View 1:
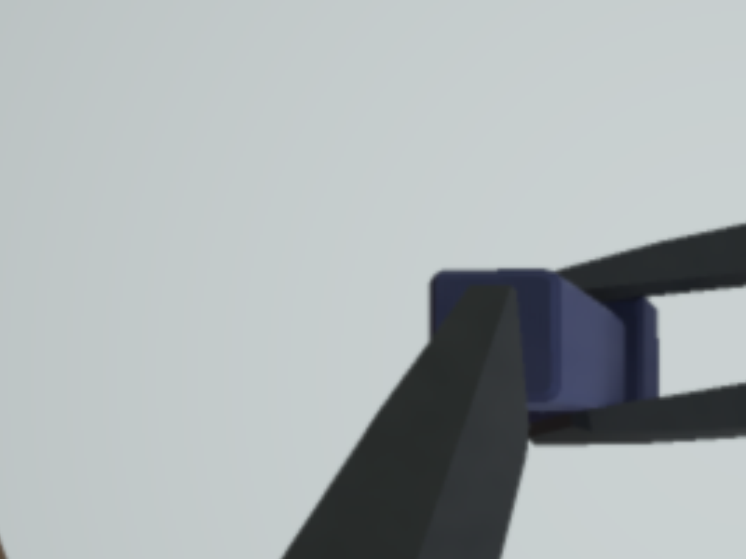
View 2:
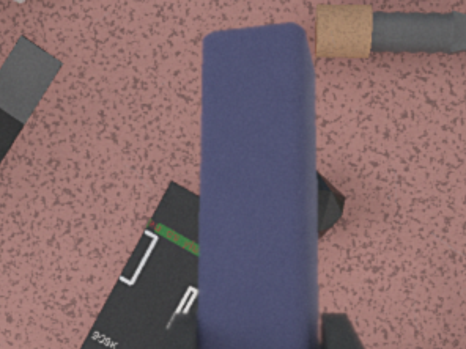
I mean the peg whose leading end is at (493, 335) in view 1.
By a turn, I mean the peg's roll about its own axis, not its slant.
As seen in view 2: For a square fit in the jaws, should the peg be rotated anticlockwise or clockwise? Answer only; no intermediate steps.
clockwise
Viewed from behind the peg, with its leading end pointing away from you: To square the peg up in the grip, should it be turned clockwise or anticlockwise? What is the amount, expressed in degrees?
clockwise, 11 degrees
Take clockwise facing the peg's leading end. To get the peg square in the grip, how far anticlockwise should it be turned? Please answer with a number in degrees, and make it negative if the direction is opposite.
11
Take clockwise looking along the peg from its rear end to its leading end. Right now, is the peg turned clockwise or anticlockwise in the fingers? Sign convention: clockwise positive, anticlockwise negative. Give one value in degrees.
-11
